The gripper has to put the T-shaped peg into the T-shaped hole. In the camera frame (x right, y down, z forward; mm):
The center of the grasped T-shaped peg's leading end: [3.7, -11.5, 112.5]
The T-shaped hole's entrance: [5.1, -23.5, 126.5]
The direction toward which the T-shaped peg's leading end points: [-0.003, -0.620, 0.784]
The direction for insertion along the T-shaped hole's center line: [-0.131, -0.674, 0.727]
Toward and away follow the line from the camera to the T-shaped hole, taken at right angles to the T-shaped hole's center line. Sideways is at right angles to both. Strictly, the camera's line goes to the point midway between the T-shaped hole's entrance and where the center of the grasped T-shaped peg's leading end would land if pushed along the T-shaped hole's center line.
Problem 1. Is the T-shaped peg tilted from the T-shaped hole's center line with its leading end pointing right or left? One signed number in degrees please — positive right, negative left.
6.0
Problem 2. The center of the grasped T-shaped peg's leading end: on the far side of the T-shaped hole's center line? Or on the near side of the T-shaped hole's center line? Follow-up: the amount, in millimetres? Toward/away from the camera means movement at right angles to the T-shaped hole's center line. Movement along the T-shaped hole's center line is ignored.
1.7 mm to the near side
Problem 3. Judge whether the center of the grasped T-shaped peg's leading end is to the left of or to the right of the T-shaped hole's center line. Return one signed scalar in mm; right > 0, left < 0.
-3.5
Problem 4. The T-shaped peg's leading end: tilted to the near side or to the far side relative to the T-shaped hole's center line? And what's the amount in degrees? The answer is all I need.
6.2° to the far side
